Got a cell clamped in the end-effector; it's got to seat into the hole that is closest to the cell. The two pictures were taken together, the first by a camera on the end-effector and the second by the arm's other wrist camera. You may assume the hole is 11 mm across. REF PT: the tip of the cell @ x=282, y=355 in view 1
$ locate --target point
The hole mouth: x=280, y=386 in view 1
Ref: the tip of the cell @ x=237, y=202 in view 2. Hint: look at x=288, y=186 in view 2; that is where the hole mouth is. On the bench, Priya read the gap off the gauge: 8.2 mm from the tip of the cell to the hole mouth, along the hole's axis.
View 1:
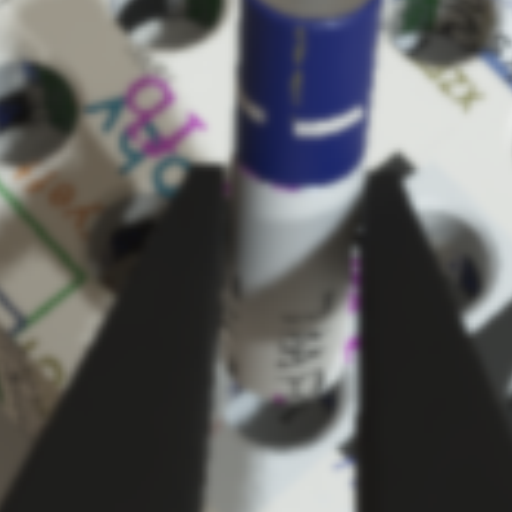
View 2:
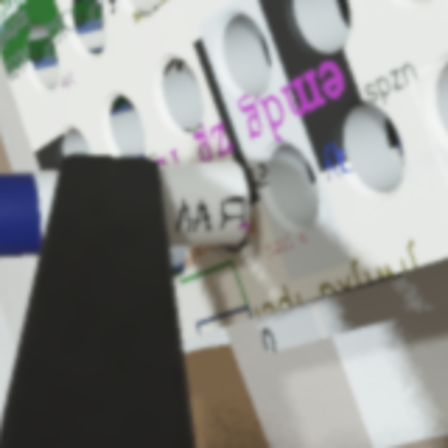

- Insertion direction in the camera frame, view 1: [0.01, 0.39, 0.92]
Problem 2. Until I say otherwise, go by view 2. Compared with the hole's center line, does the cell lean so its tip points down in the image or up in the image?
Down
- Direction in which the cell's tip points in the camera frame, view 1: [-0.03, 0.67, 0.74]
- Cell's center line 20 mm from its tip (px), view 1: x=294, y=198
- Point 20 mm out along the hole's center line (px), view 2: x=161, y=226
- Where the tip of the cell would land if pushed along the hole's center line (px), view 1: x=280, y=385
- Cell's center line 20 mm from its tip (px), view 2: x=84, y=210
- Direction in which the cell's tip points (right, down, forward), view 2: [0.98, -0.05, 0.18]
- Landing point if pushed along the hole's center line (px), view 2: x=288, y=186
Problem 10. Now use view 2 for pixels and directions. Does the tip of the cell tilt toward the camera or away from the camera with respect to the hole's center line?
Toward
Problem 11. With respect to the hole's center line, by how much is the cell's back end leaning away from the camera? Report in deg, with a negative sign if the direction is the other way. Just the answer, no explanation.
+14.7
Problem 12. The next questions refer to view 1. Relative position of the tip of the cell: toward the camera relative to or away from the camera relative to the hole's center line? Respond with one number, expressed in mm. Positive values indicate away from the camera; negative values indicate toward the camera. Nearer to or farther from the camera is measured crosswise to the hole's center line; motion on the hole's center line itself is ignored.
+0.1
